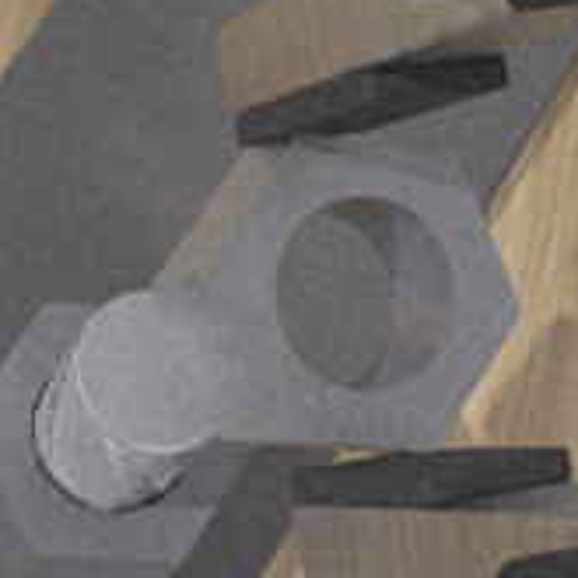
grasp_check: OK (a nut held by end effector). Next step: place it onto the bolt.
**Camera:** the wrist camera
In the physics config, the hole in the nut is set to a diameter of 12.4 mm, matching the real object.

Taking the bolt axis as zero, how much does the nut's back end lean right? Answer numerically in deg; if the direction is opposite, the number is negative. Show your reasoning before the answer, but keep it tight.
Lower end at (308, 303)
10 mm back along its center line: (365, 294)
If it were straight, that would be at (345, 260)
The difference has a component of 21.1 px right
At about 15.32 px/mm, that's 21.1 / 15.32 = 1.4 mm
Its back end leans asin(1.4 / 10) = 8° that way, so its lower end points left
Answer: 8
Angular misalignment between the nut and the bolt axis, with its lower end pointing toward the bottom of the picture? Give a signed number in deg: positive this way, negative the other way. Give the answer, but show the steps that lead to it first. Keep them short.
Lower end at (308, 303)
10 mm back along its center line: (365, 294)
If it were straight, that would be at (345, 260)
The difference has a component of 30.9 px toward the bottom of the picture
At about 15.1 px/mm, that's 30.9 / 15.1 = 2.0 mm
Its back end leans asin(2.0 / 10) = 12° that way, so its lower end points toward the top of the picture
Answer: -12
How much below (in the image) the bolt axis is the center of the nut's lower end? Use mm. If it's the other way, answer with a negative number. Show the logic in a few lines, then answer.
Lower end at (308, 303), bolt at (159, 368)
Gap along the axis ≈ 6.2 mm
Pushed straight on, it lands at (286, 327)
Its miss has a component of 49.6 px toward the top of the picture
Scale that way ≈ 14.06 px/mm
Offset = 49.6 / 14.06 = 3.5 mm
Answer: -3.5
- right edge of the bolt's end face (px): (242, 374)
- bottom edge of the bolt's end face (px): (157, 451)
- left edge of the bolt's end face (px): (75, 362)
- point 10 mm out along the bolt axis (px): (187, 329)
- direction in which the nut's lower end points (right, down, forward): [-0.38, 0.07, 0.92]
